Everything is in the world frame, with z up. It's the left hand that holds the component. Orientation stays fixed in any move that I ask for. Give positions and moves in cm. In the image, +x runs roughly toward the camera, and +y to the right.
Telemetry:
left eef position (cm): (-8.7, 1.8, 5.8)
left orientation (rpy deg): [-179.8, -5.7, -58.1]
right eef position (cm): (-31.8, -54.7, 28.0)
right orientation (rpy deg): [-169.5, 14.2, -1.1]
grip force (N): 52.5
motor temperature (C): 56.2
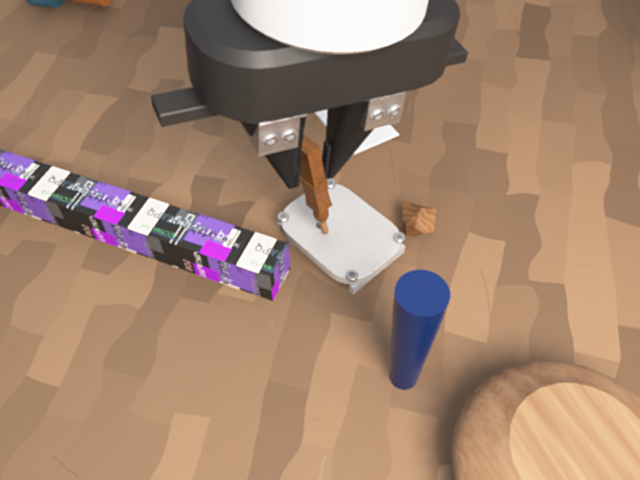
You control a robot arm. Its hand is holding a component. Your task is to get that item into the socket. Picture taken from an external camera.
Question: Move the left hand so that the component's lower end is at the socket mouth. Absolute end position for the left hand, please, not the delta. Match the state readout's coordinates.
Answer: (-9.2, 1.4, 5.7)
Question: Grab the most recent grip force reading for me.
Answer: 52.5 N
